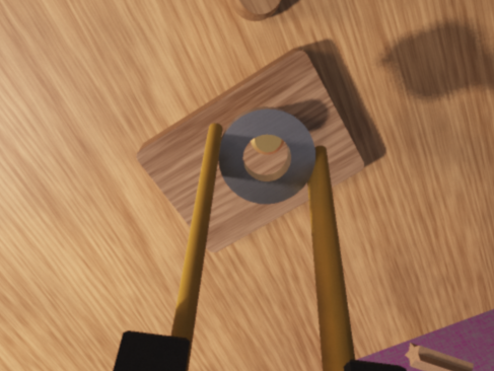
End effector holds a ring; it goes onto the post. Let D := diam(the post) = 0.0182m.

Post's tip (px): (268, 139)
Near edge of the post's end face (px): (264, 127)
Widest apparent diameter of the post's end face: 27 px
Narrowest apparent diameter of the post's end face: 26 px
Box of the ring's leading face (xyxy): [219, 106, 310, 196]
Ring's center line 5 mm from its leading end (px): (266, 155)
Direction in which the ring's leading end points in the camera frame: [-0.05, -0.28, 0.96]
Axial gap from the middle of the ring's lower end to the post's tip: 43 mm
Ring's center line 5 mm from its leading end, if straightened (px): (266, 157)
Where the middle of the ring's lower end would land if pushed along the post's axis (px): (257, 126)
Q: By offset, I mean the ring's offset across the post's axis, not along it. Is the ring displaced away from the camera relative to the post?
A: No
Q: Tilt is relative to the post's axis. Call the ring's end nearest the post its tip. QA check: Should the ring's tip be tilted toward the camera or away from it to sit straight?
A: The tip should be tilted 6° toward the camera.
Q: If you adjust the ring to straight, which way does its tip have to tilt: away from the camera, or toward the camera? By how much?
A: Toward the camera, 6 degrees
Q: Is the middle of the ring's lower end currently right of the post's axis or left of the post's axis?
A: Left
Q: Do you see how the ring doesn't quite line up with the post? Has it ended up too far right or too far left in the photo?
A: It's ended up too far left.
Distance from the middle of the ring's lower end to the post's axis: 9 mm
